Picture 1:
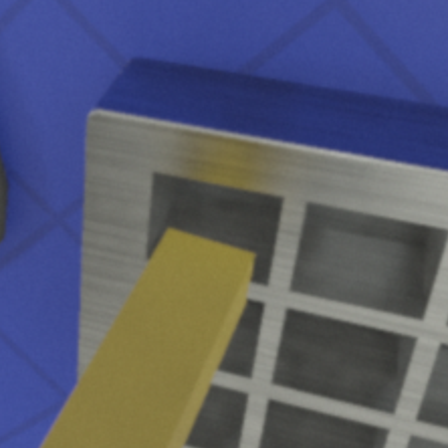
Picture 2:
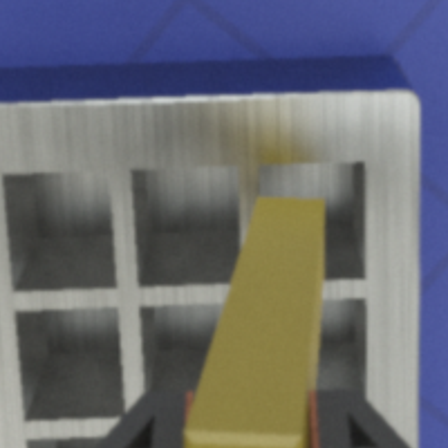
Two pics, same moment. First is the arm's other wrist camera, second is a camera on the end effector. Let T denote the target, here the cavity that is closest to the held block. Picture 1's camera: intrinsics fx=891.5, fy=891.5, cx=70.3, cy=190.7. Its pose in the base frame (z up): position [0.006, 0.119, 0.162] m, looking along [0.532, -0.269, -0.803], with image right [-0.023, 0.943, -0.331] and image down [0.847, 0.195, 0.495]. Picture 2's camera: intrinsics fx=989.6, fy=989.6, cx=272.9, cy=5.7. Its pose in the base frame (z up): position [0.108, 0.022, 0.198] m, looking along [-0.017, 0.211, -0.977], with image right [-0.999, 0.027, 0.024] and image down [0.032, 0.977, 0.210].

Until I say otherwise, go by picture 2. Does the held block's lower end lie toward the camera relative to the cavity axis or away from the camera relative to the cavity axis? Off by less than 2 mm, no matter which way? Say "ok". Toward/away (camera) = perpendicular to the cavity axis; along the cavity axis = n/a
ok
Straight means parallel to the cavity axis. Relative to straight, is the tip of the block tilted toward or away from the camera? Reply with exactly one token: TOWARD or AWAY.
AWAY
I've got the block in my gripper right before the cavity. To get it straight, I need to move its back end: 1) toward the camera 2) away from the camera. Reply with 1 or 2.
2
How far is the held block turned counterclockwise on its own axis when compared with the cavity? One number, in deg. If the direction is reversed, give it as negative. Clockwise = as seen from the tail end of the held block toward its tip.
-2
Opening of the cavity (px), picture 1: x=211, y=229
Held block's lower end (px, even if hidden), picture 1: x=208, y=262
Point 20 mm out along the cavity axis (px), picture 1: x=186, y=293
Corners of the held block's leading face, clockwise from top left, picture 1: x=174, y=229, x=251, y=253, x=243, y=295, x=169, y=272
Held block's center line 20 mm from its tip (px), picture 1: x=171, y=336
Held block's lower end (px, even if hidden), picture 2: x=291, y=238
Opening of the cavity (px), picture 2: x=313, y=223
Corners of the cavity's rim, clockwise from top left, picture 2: x=258, y=165, x=365, y=161, x=366, y=279, x=262, y=283
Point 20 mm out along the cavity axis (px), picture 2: x=320, y=274
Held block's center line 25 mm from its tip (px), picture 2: x=281, y=293
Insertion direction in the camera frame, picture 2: [-0.02, -0.21, 0.98]
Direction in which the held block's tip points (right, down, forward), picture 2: [0.08, -0.12, 0.99]
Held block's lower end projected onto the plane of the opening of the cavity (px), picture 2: x=290, y=228
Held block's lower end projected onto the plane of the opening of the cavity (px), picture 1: x=213, y=249
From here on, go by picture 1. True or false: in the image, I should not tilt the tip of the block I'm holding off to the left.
False
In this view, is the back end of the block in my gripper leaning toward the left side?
Yes
